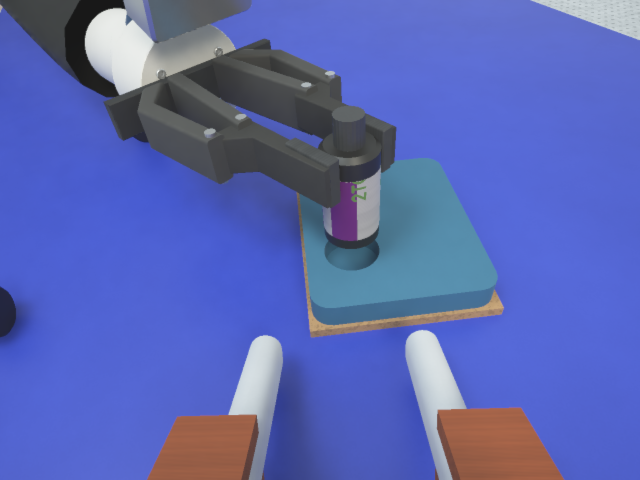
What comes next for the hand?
It's lined up and straight, so slide it straight in.
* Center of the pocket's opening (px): [351, 250]
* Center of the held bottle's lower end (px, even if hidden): [351, 233]
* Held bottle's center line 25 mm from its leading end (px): [350, 188]
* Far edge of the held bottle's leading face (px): [351, 218]
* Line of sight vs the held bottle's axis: 47°
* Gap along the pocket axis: 1.09 cm
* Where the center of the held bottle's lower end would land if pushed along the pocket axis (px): [352, 250]
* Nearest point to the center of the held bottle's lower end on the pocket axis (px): [351, 233]
